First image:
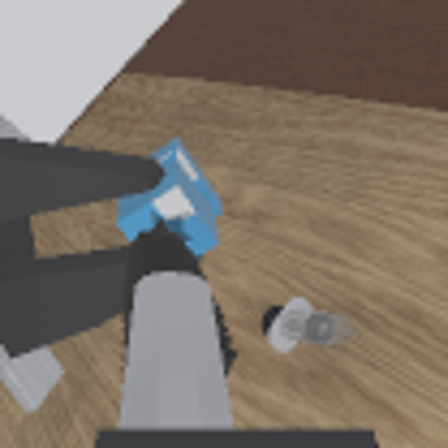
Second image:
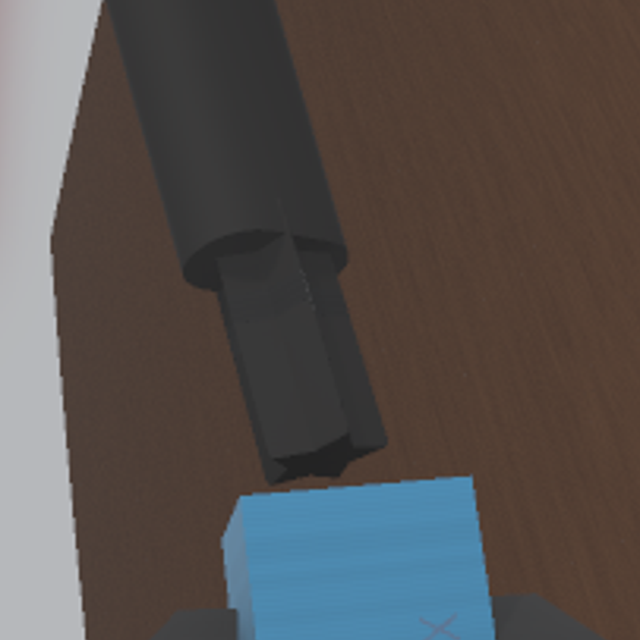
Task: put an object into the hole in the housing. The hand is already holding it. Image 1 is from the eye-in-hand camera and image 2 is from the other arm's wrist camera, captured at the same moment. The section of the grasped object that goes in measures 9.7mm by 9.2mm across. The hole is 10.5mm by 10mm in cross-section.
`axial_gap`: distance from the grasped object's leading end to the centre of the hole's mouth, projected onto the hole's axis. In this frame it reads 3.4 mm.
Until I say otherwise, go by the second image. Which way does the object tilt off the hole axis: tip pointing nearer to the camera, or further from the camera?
nearer
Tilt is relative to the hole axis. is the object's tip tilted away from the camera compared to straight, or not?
no
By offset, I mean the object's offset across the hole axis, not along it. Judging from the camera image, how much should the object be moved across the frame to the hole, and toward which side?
0.7 mm toward the right
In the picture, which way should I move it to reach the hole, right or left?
right
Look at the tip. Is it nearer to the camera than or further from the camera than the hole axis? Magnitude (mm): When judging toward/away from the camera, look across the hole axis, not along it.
nearer, 1.8 mm
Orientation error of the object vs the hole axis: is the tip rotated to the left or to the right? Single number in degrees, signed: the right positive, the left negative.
8
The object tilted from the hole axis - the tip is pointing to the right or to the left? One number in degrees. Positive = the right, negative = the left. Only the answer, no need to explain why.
8
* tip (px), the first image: (159, 240)
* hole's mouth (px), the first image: (167, 233)
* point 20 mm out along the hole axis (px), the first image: (168, 274)
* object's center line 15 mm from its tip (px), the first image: (162, 258)
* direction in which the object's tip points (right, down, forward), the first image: [-0.07, -0.30, 0.95]
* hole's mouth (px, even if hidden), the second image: (339, 510)
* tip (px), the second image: (323, 461)
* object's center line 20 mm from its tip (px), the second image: (257, 231)
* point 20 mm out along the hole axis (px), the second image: (307, 260)
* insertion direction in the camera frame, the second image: [0.11, 0.95, -0.30]
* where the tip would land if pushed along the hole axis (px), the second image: (328, 506)
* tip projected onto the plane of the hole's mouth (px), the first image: (159, 234)
